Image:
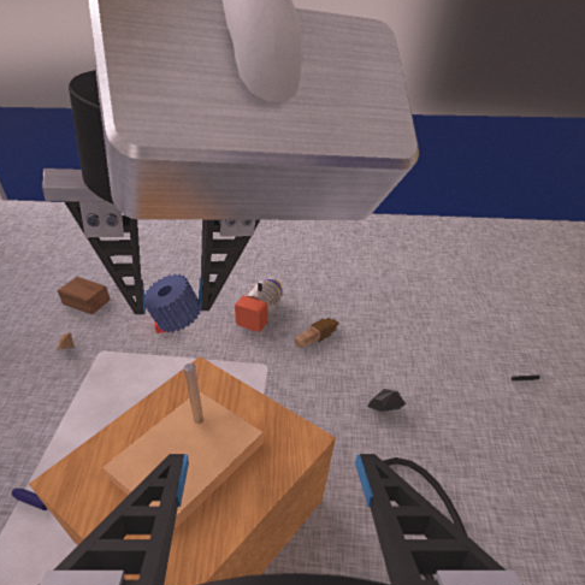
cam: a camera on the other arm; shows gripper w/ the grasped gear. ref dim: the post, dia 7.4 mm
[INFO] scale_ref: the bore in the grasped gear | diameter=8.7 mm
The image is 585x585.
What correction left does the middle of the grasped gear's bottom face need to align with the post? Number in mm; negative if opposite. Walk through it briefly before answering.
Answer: Lower end at [179, 315], post at [189, 366]
Gap along the axis ≈ 32.7 mm
Pushed straight on, it lands at [187, 357]
Its miss has a component of 0.6 px left
Scale that way ≈ 1.6 px/mm
Offset = 0.6 / 1.6 = 0.4 mm
=> -0.4
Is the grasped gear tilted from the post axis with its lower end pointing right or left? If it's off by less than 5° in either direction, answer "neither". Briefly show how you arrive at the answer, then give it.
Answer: Lower end at [179, 315]
10 mm back along its center line: [171, 302]
If it were straight, that would be at [177, 300]
The difference has a component of 5.8 px left
At about 1.8 px/mm, that's 5.8 / 1.8 = 3.2 mm
Its top leans asin(3.2 / 10) = 19° that way, so its lower end points right
=> Right
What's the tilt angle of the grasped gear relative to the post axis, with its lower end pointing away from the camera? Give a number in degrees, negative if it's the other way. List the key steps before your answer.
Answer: Lower end at [179, 315]
10 mm back along its center line: [171, 302]
If it were straight, that would be at [177, 300]
The difference has a component of 0.0 px towards the camera
At about 1.05 px/mm, that's 0.0 / 1.05 = 0.0 mm
Its top leans asin(0.0 / 10) = 0° that way
=> 0
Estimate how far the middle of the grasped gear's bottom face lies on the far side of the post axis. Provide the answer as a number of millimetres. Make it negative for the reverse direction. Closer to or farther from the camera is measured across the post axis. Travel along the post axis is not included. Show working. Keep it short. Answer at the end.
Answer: Lower end at [179, 315], post at [189, 366]
Gap along the axis ≈ 32.7 mm
Pushed straight on, it lands at [187, 357]
Its miss has a component of 8.8 px away from the camera
Scale that way ≈ 1.07 px/mm
Offset = 8.8 / 1.07 = 8.2 mm
=> 8.2
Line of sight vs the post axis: 47°
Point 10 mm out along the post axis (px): [187, 354]
